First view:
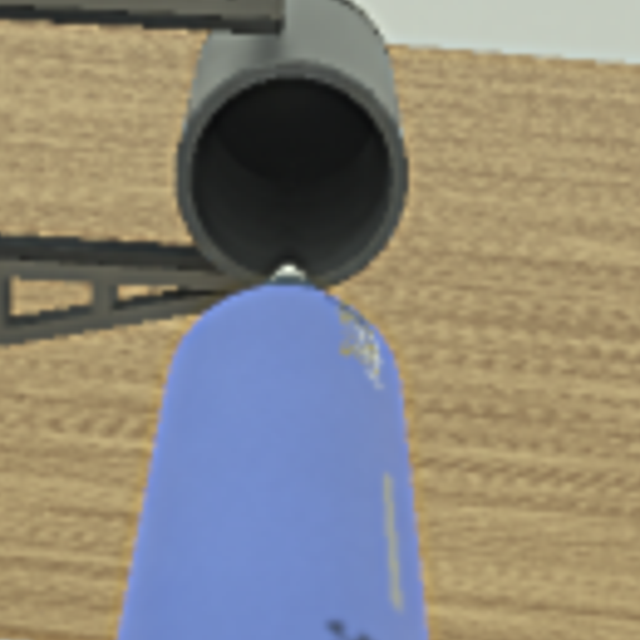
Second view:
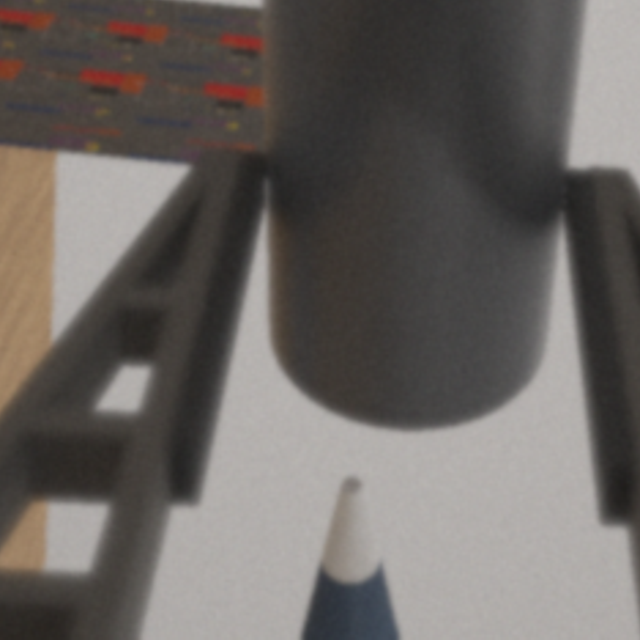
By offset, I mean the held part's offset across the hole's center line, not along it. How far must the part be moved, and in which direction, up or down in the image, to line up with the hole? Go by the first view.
4.2 mm up
